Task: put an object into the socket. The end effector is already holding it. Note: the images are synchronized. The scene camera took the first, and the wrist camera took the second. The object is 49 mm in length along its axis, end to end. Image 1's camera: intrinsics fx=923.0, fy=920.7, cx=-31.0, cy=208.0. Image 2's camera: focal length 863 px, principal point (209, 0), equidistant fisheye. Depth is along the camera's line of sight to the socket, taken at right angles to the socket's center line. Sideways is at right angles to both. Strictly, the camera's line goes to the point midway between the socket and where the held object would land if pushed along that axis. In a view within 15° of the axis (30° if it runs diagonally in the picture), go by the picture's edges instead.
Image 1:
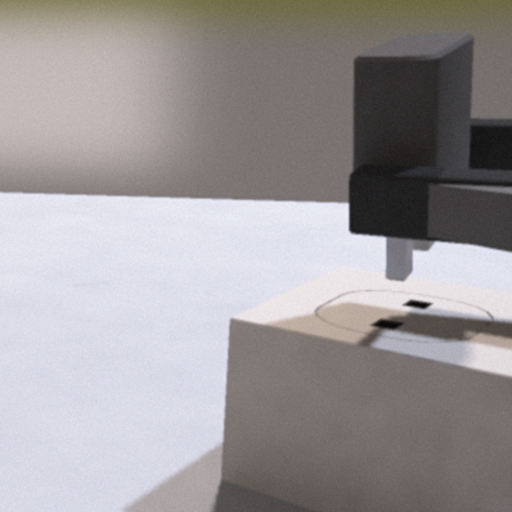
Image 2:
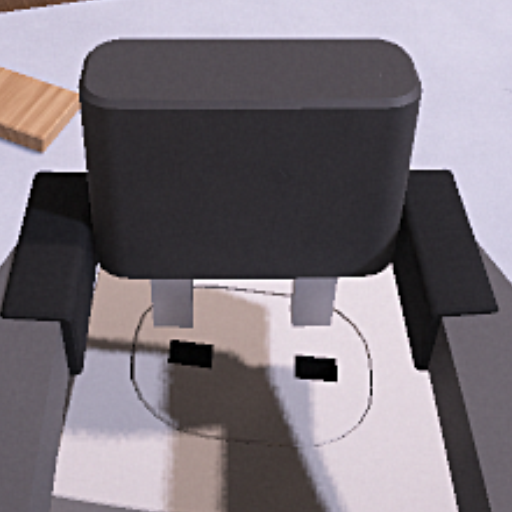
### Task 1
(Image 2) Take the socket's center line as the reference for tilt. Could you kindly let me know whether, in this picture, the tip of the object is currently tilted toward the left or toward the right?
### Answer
The tip is tilted toward the right.

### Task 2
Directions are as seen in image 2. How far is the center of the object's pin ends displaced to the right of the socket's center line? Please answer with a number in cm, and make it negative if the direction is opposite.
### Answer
-0.4

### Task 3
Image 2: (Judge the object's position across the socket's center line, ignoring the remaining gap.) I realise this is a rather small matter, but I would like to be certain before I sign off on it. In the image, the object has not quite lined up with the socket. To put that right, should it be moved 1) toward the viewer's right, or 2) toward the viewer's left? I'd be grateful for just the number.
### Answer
1

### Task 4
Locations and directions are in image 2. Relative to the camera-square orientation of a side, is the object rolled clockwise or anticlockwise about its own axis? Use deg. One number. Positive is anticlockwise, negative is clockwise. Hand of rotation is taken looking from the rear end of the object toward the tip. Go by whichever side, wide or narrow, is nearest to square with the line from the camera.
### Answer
3

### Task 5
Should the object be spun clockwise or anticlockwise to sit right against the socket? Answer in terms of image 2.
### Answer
clockwise

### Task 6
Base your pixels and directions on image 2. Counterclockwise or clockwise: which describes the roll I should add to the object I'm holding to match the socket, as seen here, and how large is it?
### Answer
Clockwise, 4°.

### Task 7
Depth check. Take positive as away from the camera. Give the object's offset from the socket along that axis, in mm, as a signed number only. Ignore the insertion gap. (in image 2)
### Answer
-2

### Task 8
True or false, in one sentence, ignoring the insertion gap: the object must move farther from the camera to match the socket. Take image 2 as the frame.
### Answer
True, it must move farther from the camera.

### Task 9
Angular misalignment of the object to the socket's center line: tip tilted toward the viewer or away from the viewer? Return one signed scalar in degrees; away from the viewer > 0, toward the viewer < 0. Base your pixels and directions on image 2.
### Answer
0
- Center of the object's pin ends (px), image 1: (411, 261)
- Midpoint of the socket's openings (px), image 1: (403, 313)
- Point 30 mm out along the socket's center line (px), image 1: (414, 186)
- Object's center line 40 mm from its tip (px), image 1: (415, 84)
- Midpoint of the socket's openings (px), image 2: (253, 361)
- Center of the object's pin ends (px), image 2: (242, 320)
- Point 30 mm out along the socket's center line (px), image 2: (284, 245)
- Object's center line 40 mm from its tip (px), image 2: (249, 122)
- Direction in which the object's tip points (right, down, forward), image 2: [0.00, 0.88, 0.47]
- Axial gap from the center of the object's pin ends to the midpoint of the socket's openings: 1.3 cm
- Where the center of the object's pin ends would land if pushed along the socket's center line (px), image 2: (230, 367)
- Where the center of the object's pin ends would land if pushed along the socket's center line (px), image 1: (406, 319)

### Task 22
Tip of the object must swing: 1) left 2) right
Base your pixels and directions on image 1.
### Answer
1

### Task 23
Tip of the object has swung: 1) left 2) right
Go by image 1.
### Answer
2
